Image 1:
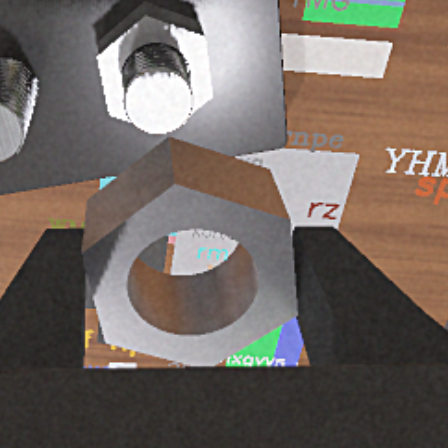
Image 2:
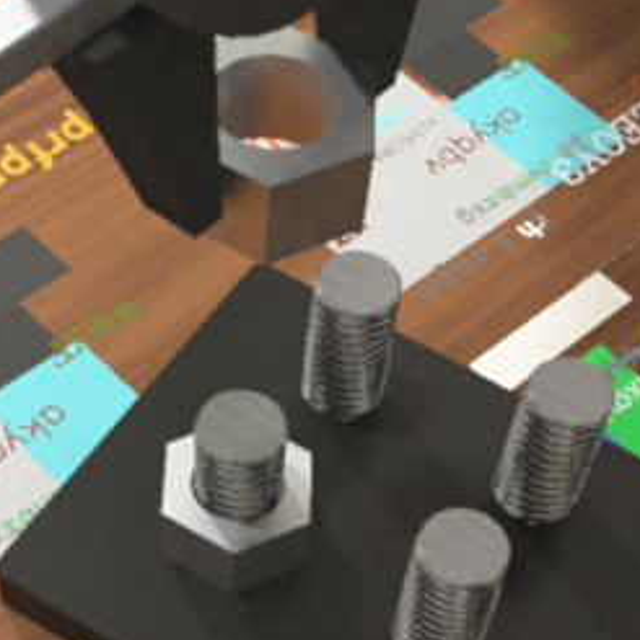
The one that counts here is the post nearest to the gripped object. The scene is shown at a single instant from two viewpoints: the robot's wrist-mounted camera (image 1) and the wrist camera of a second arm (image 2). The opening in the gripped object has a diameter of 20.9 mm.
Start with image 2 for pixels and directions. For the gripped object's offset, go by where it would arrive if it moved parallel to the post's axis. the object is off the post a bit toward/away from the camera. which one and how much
toward, 3.4 mm

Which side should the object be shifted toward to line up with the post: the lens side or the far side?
the far side

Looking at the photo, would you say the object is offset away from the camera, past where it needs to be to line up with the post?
No

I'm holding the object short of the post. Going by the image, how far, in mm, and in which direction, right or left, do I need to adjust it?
1.4 mm, left

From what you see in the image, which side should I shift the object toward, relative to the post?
The left

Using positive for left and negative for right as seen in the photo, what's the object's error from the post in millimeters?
-1.4 mm
